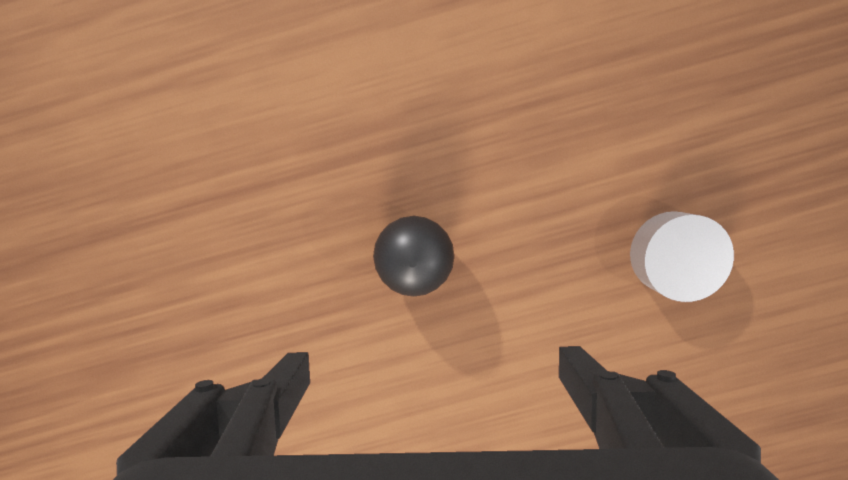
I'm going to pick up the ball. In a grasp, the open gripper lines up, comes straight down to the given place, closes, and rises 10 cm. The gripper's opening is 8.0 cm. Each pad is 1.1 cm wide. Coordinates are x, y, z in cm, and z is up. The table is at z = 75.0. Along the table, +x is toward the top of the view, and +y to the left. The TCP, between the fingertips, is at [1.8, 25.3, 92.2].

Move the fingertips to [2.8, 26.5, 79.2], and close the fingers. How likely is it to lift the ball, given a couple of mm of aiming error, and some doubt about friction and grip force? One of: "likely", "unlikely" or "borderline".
unlikely

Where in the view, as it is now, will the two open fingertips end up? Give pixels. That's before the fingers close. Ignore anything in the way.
[338, 262] and [480, 258]
